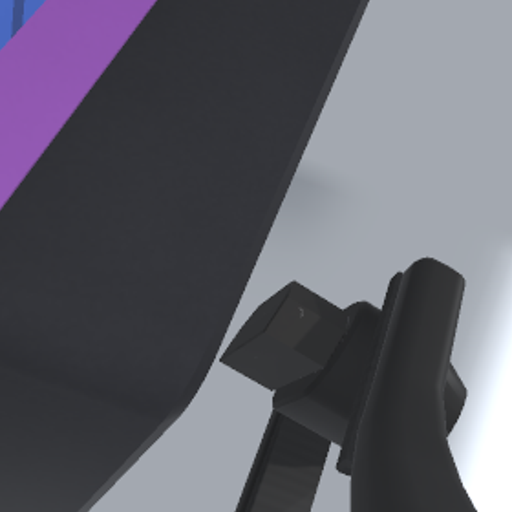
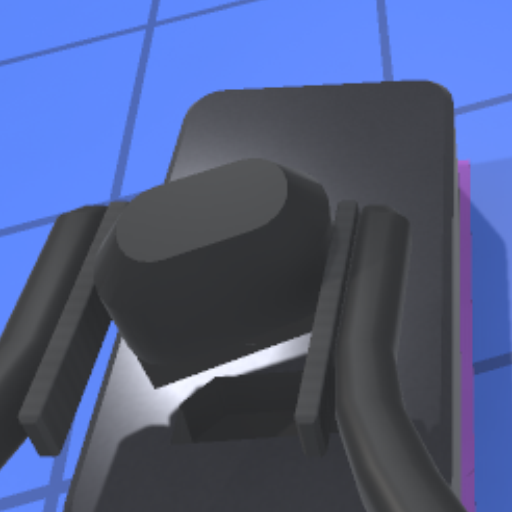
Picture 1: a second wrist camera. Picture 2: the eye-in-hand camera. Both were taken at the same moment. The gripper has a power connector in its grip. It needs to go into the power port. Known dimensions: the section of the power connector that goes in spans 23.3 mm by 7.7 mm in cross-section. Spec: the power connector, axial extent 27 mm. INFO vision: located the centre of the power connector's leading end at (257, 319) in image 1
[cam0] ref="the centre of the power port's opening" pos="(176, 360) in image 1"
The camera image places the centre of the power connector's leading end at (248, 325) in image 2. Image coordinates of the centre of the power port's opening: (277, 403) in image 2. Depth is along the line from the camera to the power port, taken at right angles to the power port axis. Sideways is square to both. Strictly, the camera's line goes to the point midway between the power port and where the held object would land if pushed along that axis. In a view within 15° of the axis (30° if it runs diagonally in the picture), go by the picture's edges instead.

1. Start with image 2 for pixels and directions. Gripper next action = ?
Tilt the power connector's tail end 3° right and 8° farther from the camera, pivoting on its leading end. Twist it 18° clockwise, as seen from its tail end. Move the power connector 1 mm right and 8 mm closer to the camera. Then slide it straight in.
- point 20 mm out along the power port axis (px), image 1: (327, 417)
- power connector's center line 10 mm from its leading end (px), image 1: (324, 359)
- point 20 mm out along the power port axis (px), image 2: (251, 301)
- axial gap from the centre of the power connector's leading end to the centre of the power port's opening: 6 mm
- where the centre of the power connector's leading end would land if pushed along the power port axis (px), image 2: (256, 355)
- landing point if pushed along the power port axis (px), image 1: (209, 299)
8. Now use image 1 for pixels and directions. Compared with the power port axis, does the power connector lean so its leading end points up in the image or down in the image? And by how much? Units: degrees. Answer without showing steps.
up, 8°
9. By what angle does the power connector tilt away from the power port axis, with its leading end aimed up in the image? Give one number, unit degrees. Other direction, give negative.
8
